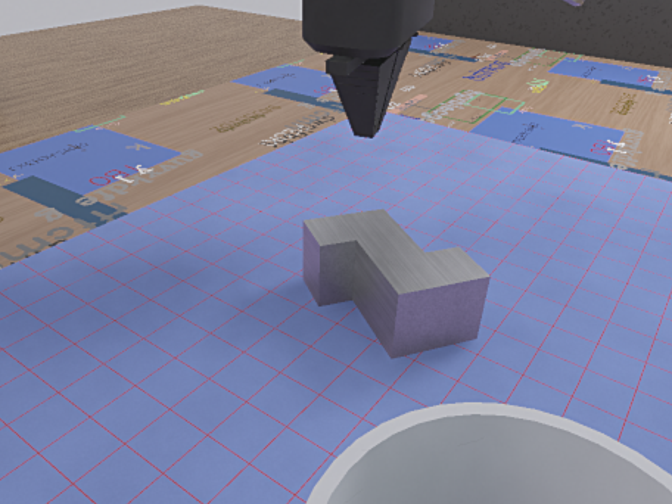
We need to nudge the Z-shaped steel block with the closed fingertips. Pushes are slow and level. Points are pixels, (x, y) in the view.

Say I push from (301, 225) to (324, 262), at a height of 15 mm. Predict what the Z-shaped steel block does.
It slides, and turns counterclockwise by about 25° (seen from above).
